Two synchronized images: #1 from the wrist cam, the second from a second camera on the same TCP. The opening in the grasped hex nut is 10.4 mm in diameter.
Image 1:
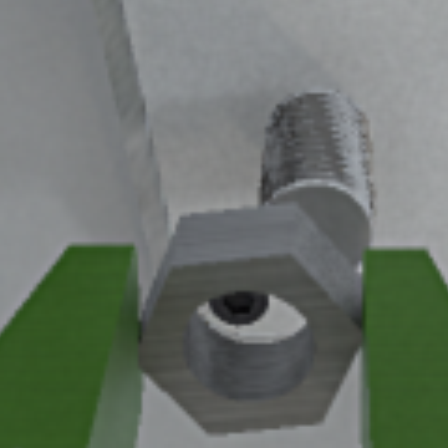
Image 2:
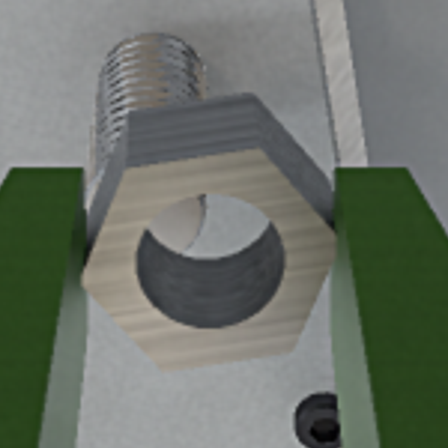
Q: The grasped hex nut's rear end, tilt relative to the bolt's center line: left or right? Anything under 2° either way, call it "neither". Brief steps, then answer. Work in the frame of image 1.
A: Leading end at (255, 291)
10 mm back along its center line: (247, 358)
If it were straight, that would be at (250, 351)
The difference has a component of 3.0 px left
At about 12.95 px/mm, that's 3.0 / 12.95 = 0.2 mm
Its rear end leans asin(0.2 / 10) = 1° that way, so its leading end points right
Answer: neither
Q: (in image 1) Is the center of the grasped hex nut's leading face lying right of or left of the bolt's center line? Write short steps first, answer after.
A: Leading end at (255, 291), bolt at (316, 233)
Gap along the axis ≈ 3.3 mm
Pushed straight on, it lands at (256, 272)
Its miss has a component of 58.0 px left
Scale that way ≈ 12.04 px/mm
Offset = 58.0 / 12.04 = 4.8 mm
Answer: left
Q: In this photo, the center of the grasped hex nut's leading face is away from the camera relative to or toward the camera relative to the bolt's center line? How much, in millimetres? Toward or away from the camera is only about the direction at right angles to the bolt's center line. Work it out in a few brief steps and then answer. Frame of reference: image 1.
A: Image 1: leading end at (255, 291), bolt at (316, 233)
Image 2: leading end at (207, 196), bolt at (143, 213)
Let g be the gap along the axis, d the offset away from image 1's camera, and s the offset to the right in image 1
s ≈ -4.8 mm
In image 1 it looks 4.8 mm out along the axis: 0.44 g + 0.9 d + 0.03 s = 4.8
In image 2 it looks -1.5 mm out along the axis: 0.57 g - 0.82 d + 0.02 s = -1.5
Solving: g = 3.2 mm, d = 3.9 mm
Answer: away, 3.9 mm
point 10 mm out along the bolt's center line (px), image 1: (315, 290)
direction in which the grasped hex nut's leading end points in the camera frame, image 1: [-0.04, -0.54, 0.84]
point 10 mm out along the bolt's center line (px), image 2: (137, 298)
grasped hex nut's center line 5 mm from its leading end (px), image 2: (209, 233)
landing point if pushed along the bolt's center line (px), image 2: (207, 171)
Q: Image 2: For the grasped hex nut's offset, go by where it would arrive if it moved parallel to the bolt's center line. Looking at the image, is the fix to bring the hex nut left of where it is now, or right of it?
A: The fix is to bring it left.
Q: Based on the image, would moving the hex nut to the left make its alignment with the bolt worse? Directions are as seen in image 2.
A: No
